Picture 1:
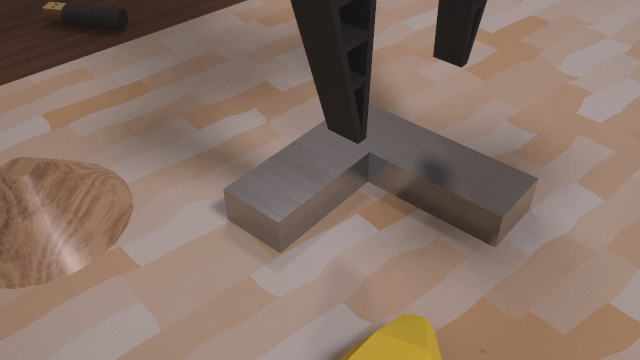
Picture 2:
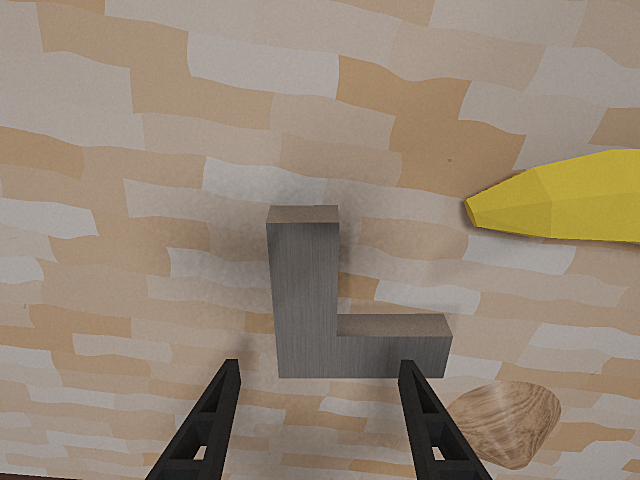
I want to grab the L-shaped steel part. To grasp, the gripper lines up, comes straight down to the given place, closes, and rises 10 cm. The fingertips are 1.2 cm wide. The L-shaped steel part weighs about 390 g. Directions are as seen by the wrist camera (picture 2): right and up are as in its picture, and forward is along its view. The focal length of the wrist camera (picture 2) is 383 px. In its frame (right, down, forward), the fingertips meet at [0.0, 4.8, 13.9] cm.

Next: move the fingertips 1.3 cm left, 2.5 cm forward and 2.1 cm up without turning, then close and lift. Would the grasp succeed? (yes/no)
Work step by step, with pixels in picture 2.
Open fingertips: [222, 302] and [357, 302]
Their height above the table: 0.7 cm
Way in: clear.
The fingers overlap it by 0.7 cm from their tips.
Width at the pads: 2.6 cm
Once gripped, the pads press on it head-on.
Weight: about 390 g
Center of mass: [339, 318], 1.8 cm horizontally from the middle of where it's gripped
The pads can hold that.
Answer: yes
